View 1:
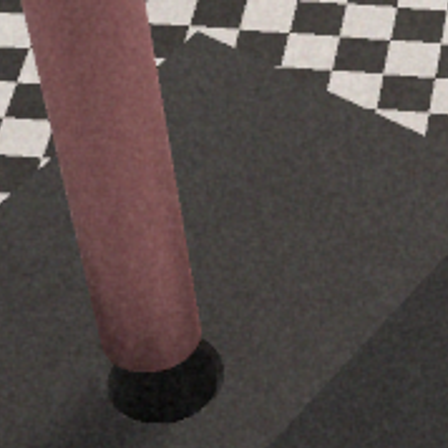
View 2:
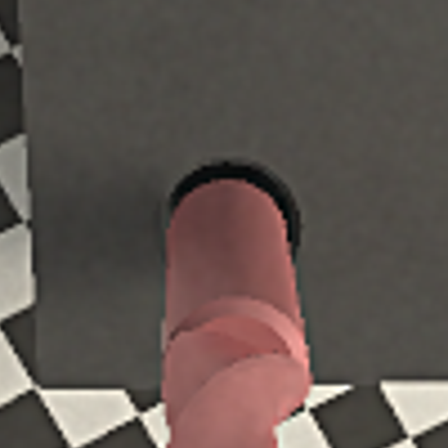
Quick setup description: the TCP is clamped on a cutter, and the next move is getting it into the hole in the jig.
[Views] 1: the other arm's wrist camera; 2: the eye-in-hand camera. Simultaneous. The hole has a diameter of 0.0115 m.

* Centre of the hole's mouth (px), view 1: x=161, y=376
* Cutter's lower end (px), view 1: x=152, y=343
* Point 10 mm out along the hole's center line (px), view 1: x=149, y=307
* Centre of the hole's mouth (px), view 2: x=227, y=228
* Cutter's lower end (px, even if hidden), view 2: x=227, y=235
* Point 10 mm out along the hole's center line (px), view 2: x=225, y=258
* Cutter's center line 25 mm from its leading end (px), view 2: x=231, y=302
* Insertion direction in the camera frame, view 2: [-0.02, -0.32, 0.95]
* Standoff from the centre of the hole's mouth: 4.5 mm
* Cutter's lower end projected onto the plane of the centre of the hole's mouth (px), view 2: x=228, y=222
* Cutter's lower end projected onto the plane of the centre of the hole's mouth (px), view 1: x=158, y=373
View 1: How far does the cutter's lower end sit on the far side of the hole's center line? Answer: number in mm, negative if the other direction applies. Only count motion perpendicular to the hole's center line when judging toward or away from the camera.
0.4
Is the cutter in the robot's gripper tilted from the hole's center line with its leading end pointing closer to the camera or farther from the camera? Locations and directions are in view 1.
Closer
